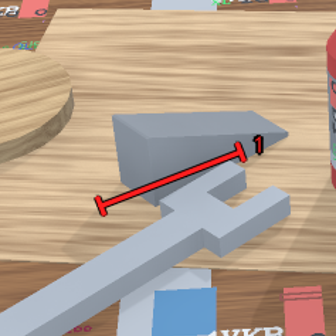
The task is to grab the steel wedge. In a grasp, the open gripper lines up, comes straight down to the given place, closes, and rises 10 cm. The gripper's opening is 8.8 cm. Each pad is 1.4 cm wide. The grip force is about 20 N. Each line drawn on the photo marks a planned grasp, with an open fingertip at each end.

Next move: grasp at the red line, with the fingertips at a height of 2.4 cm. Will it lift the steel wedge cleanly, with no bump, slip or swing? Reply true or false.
false
